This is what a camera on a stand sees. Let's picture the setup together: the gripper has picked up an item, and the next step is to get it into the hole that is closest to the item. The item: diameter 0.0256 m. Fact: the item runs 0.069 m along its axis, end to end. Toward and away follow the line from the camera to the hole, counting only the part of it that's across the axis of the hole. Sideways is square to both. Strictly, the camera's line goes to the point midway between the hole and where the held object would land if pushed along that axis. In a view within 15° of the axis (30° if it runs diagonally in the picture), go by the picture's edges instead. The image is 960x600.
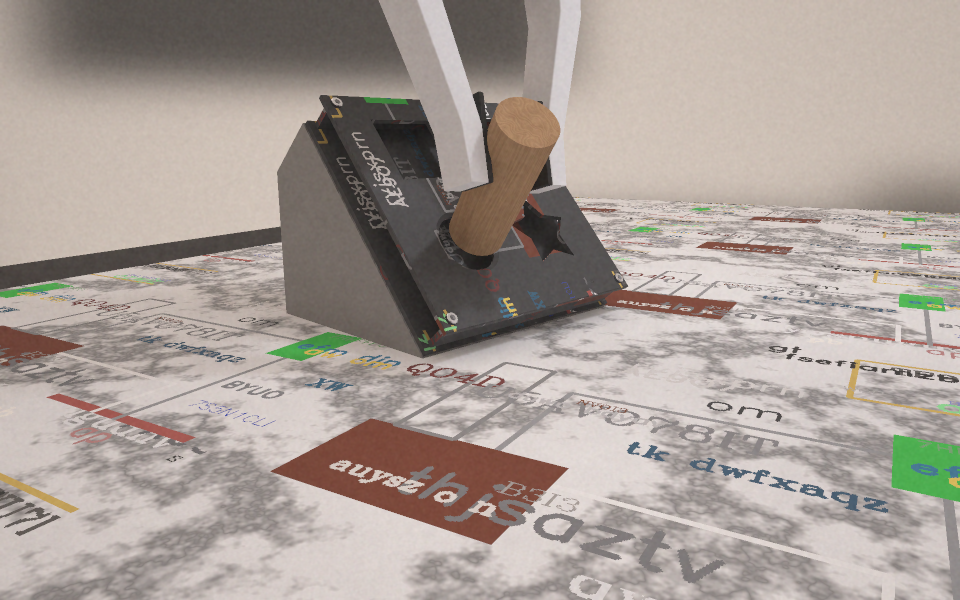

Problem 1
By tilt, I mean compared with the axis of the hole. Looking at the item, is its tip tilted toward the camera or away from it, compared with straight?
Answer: away

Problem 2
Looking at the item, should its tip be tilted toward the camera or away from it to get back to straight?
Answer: toward

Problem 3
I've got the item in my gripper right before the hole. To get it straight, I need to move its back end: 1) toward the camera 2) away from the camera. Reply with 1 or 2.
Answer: 2

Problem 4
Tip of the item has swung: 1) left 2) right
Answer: 2

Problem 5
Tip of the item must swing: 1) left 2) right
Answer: 1
